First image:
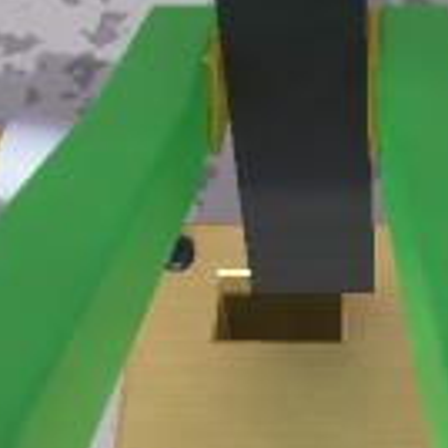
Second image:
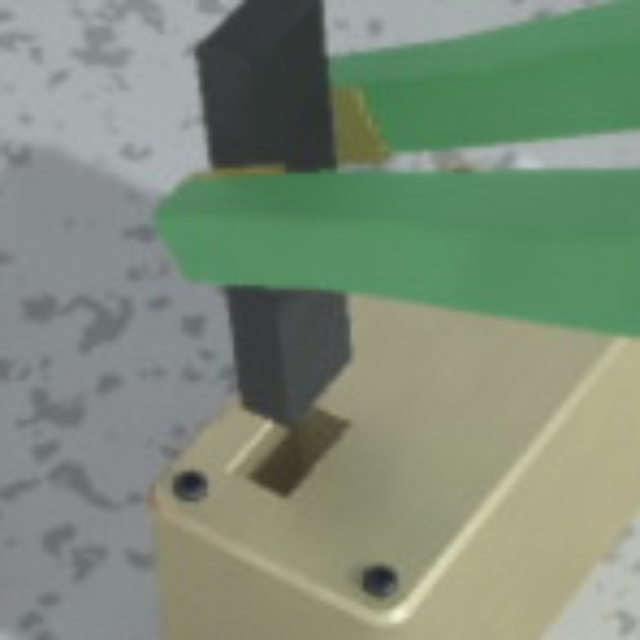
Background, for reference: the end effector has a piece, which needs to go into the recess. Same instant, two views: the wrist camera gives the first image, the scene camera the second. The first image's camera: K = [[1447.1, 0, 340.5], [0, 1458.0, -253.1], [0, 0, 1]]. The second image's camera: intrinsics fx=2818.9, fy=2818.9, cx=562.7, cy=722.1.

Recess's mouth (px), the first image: (280, 305)
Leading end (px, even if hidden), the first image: (313, 267)
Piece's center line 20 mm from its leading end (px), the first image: (306, 172)
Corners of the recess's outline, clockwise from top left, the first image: (220, 272), (343, 273), (342, 339), (214, 339)
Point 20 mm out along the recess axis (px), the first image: (271, 223)
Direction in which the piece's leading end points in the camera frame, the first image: [0.03, 0.78, 0.63]
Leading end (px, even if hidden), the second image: (297, 387)
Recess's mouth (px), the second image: (291, 444)
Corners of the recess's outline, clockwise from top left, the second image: (297, 393), (351, 420), (285, 496), (230, 468)
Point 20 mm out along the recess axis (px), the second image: (287, 343)
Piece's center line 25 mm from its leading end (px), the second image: (283, 252)
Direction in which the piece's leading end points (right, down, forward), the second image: [0.00, 0.60, 0.80]
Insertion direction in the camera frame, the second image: [-0.05, 0.58, 0.81]
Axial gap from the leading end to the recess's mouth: 6 mm
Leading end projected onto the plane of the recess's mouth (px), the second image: (298, 418)
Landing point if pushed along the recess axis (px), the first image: (315, 292)
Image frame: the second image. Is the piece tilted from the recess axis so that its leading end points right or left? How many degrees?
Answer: Right, 3 degrees
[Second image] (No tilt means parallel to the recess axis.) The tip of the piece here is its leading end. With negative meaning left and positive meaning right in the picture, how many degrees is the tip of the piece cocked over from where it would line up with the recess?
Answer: 3°
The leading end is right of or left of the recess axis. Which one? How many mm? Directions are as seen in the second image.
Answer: Right, 1 mm
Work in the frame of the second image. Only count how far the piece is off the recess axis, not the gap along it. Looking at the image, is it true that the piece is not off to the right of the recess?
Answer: No
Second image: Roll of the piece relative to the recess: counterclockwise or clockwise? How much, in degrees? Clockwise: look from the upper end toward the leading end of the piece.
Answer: 0 degrees
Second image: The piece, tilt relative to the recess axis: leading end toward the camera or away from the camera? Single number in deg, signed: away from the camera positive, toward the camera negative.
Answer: -1
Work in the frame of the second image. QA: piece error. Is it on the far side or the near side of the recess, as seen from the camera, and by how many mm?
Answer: Far side, 5 mm
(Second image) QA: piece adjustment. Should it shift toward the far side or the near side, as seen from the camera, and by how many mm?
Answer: Near side, 5 mm
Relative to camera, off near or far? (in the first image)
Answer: Far
